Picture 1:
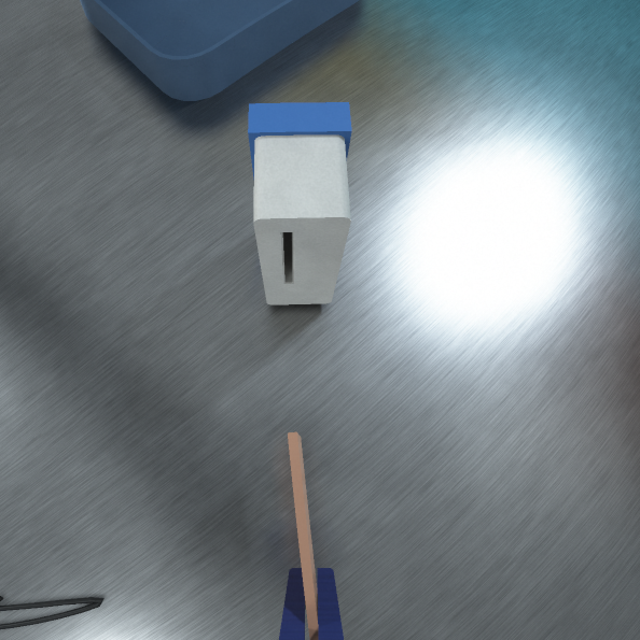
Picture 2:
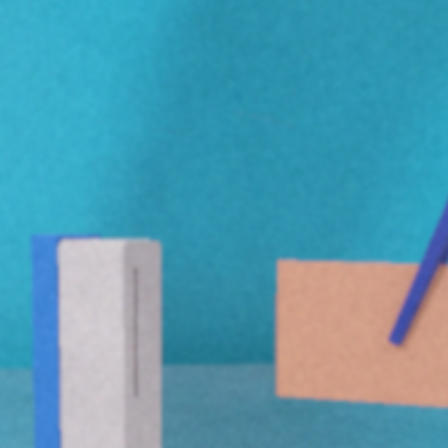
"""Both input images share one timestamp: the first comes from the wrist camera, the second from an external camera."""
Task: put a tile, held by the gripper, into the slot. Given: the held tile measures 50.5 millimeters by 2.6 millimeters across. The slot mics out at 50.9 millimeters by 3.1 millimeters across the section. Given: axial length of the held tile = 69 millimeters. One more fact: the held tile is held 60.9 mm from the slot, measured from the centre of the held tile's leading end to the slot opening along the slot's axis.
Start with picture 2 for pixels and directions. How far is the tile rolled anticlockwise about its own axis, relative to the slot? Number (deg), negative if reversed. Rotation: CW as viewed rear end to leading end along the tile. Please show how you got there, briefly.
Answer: Across its leading end, its midline runs from (278, 394) to (278, 261)
Matched to the slot, that would run from (277, 395) to (279, 261)
So it's rolled about 2° anticlockwise
Answer: 2

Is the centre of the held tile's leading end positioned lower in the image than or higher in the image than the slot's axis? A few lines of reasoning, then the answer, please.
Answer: Leading end at (278, 328), slot at (136, 333)
Gap along the axis ≈ 60.9 mm
Pushed straight in, it lands at (137, 321)
Its miss has a component of 12.5 px toward the top of the picture
Scale that way ≈ 2.53 px/mm
Offset = 12.5 / 2.53 = 4.9 mm
Answer: higher

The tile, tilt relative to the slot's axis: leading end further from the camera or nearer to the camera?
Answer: nearer

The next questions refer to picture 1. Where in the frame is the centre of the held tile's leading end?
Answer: (295, 434)

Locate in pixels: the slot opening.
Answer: (288, 261)

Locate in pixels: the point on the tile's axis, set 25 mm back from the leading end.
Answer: (302, 511)

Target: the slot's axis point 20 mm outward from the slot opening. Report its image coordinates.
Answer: (289, 315)

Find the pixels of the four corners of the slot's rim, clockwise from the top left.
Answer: (282, 233), (292, 232), (292, 283), (285, 283)

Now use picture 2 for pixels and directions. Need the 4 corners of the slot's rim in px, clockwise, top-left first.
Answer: (134, 269), (138, 268), (139, 396), (135, 397)

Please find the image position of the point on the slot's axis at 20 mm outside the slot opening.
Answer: (181, 336)

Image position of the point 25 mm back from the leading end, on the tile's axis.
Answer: (342, 331)

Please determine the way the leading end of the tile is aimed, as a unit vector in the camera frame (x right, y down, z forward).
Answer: [-0.94, -0.07, 0.35]

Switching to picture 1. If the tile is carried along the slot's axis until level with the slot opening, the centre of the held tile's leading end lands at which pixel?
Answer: (290, 256)

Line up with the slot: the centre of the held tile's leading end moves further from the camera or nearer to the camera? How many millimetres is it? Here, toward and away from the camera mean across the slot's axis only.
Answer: 4.9 mm further

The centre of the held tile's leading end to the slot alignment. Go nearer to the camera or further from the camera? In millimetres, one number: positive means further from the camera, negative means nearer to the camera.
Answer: 4.9
